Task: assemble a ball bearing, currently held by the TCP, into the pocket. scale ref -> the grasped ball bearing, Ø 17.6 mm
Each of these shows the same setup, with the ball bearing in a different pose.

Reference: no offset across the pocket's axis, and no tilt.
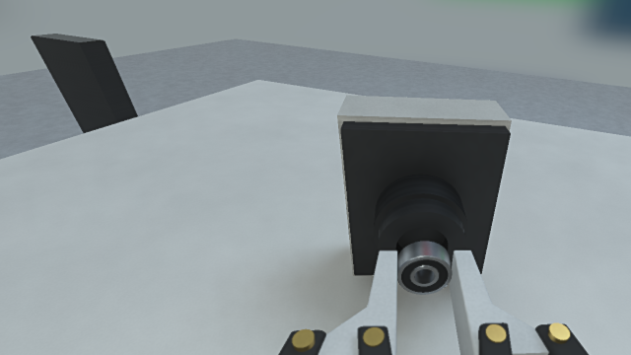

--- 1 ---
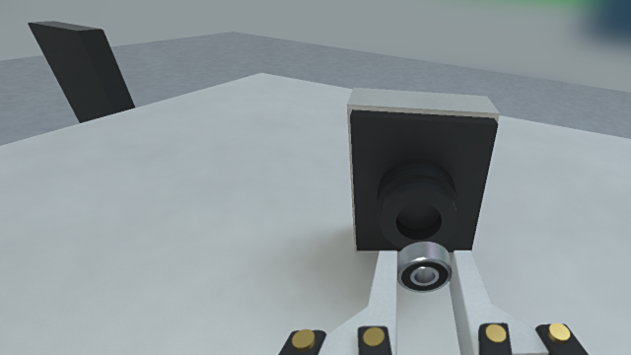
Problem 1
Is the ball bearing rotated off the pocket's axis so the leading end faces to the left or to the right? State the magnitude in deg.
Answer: 0 deg
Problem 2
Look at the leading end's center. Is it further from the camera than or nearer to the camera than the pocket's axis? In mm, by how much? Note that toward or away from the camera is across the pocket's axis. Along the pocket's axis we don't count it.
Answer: 3.3 mm nearer
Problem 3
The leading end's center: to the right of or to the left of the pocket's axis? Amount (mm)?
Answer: 0.5 mm right
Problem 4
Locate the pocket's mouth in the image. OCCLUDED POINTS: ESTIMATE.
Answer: (418, 222)

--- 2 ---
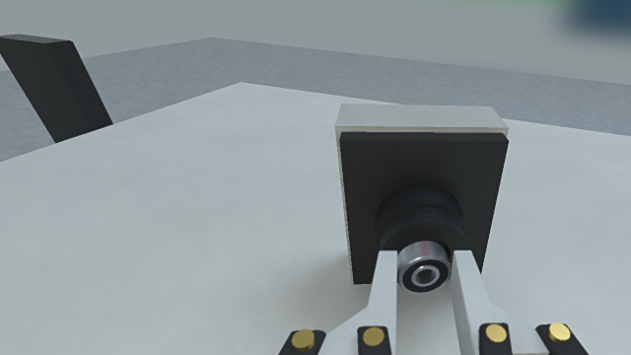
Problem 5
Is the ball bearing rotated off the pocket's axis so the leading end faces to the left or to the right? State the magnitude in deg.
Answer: 6 deg left
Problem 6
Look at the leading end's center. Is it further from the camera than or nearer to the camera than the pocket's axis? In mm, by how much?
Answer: 3.1 mm nearer
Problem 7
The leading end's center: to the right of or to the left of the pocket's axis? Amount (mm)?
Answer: 1.4 mm left
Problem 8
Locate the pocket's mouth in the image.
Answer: (424, 257)

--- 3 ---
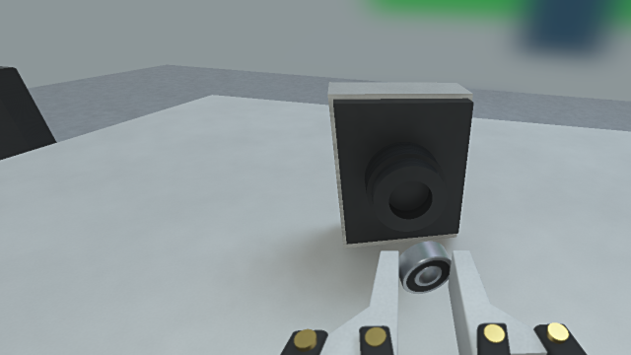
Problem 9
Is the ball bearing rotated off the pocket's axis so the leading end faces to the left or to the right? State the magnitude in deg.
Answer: 5 deg left
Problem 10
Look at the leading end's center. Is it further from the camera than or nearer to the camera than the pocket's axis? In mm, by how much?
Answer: 2.5 mm further
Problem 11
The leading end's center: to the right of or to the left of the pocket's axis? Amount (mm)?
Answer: 3.6 mm left
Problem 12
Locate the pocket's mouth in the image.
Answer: (411, 200)

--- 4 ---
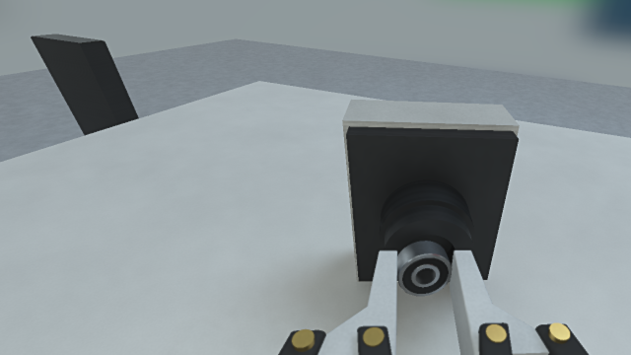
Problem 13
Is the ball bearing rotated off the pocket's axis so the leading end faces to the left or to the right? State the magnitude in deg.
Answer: 8 deg left
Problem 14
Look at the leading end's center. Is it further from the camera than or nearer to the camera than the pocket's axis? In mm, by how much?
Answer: 0.7 mm nearer
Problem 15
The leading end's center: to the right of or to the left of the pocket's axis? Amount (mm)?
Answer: 2.8 mm left
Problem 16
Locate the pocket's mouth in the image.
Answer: (429, 255)

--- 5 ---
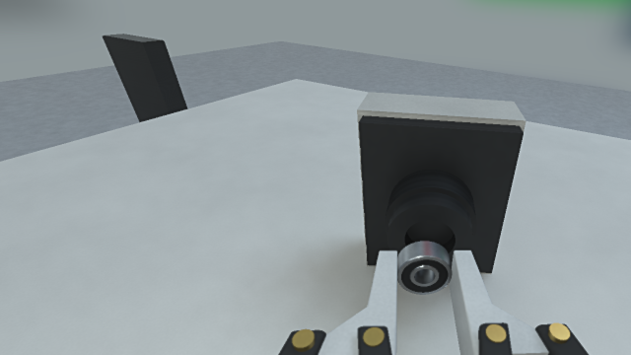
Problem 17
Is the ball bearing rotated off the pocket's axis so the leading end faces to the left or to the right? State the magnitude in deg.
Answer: 6 deg left
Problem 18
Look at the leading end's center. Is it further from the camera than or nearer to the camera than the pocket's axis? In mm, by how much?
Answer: 0.1 mm further
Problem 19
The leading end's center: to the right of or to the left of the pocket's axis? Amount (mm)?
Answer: 1.9 mm left
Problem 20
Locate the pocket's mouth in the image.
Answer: (430, 240)

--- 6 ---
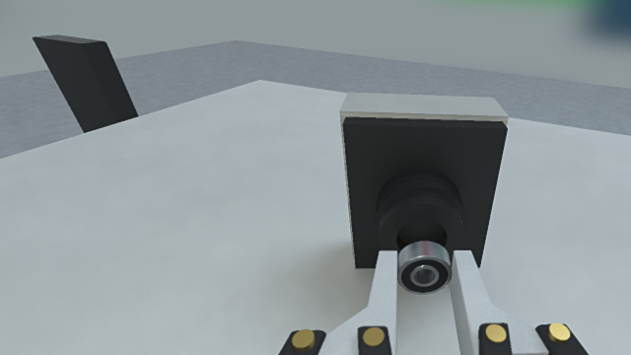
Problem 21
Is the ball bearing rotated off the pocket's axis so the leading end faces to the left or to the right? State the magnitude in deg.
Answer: 0 deg
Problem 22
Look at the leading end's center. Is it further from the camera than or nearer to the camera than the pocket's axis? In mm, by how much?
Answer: 0.2 mm further
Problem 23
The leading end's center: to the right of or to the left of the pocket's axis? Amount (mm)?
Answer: 0.2 mm left
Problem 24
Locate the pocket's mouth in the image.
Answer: (422, 239)
